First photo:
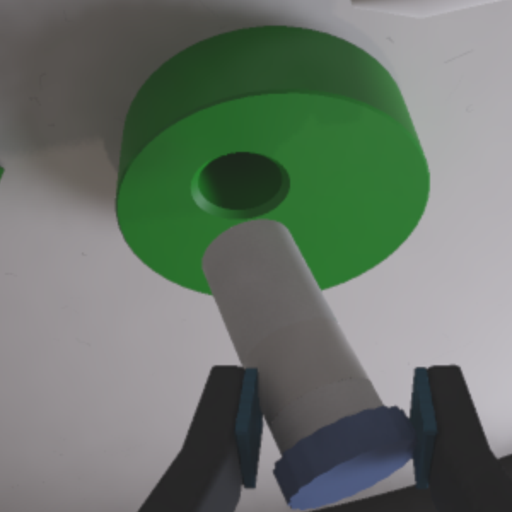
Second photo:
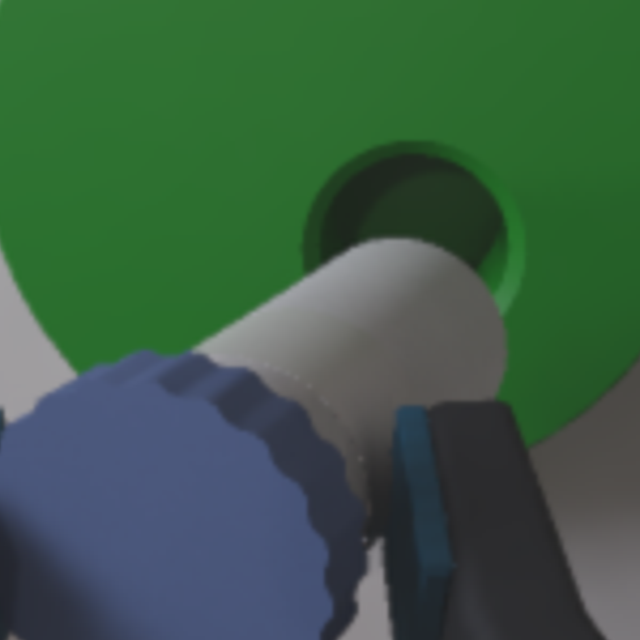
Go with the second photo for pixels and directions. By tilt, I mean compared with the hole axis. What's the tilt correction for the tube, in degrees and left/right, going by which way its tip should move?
16° left

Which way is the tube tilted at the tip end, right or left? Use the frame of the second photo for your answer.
Right

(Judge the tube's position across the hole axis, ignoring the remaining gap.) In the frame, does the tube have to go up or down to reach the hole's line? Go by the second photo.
It has to go up in the frame.

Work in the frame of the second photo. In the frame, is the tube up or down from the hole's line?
It's down from the line in the frame.
